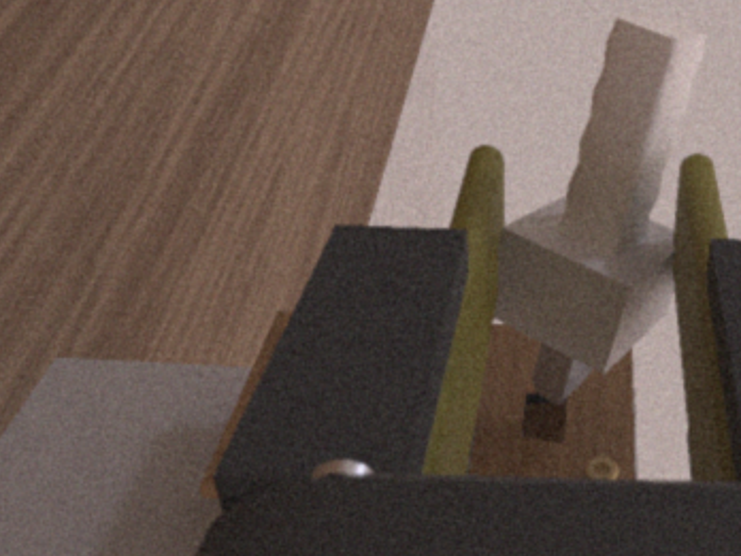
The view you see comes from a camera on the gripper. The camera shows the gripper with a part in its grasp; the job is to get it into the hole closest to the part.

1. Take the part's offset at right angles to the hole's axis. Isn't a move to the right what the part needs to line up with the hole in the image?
No
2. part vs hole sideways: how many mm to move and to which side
2 mm, left
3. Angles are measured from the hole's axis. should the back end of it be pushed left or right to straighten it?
left
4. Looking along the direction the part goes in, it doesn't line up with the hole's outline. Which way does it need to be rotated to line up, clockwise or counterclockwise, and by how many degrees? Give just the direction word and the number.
counterclockwise 28
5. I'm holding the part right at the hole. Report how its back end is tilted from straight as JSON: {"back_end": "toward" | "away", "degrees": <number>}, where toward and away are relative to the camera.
{"back_end": "away", "degrees": 12}
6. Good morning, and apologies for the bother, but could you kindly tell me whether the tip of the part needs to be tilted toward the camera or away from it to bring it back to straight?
Away
